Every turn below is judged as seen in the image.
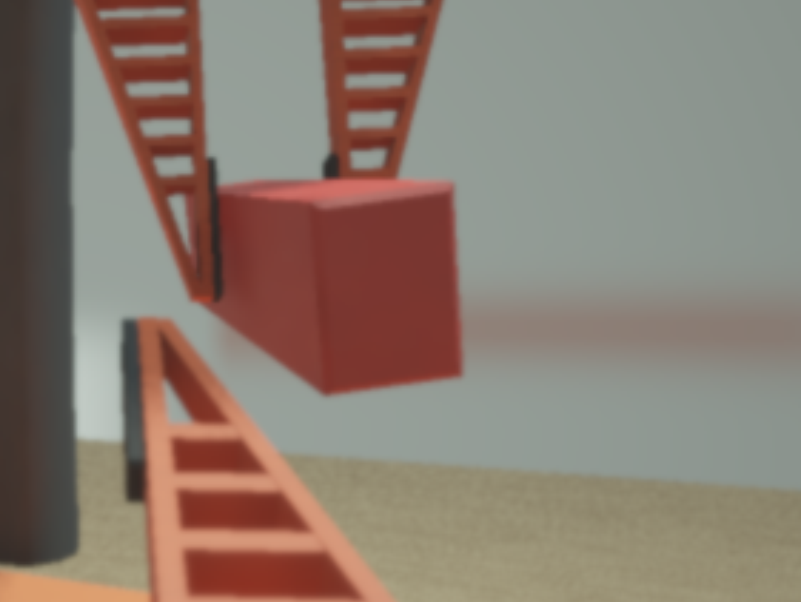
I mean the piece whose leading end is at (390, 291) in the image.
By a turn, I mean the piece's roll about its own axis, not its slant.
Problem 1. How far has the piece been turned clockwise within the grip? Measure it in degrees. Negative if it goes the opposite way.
-6

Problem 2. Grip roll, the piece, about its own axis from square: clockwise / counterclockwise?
counterclockwise

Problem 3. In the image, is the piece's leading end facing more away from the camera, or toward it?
toward
